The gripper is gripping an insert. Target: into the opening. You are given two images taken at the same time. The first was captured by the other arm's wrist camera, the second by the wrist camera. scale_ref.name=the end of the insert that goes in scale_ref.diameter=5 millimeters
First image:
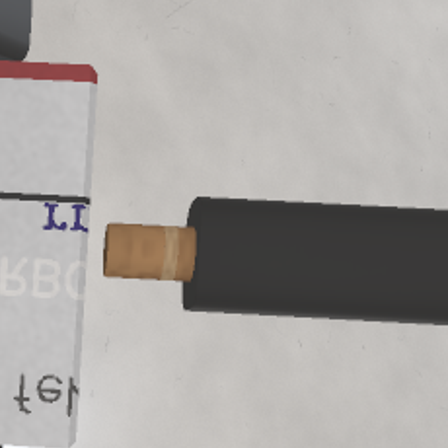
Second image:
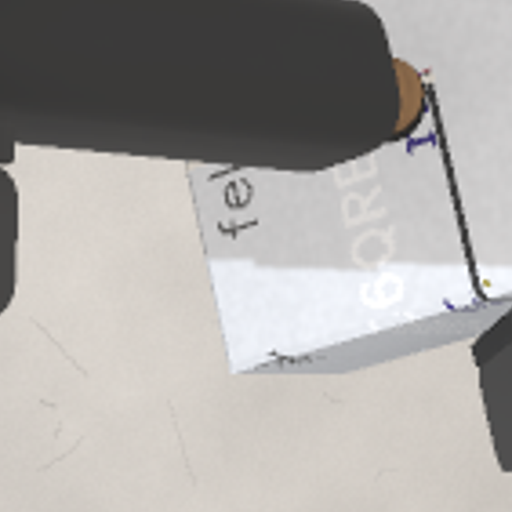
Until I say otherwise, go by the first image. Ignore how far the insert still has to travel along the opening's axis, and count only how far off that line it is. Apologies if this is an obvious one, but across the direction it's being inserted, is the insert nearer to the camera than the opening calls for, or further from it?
nearer

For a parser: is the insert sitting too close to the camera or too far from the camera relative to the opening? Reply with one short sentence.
It is too close to the camera.

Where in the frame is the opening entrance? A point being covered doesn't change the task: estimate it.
[79, 252]

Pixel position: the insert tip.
[105, 249]

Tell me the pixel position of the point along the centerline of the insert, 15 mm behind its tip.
[268, 258]

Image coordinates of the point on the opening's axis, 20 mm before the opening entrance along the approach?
[294, 264]

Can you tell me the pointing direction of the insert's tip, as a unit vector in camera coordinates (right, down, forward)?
[-1.00, -0.06, 0.04]

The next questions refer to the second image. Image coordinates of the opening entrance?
[389, 101]

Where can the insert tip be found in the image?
[390, 95]

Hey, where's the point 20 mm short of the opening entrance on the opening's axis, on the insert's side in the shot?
[221, 77]

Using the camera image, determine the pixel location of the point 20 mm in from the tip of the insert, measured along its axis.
[219, 70]

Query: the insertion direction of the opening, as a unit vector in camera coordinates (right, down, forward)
[0.67, 0.01, 0.74]

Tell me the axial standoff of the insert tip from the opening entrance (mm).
2

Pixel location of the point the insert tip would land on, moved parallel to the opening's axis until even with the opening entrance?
[408, 98]

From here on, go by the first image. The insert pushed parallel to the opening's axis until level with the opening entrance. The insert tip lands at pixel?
[80, 248]
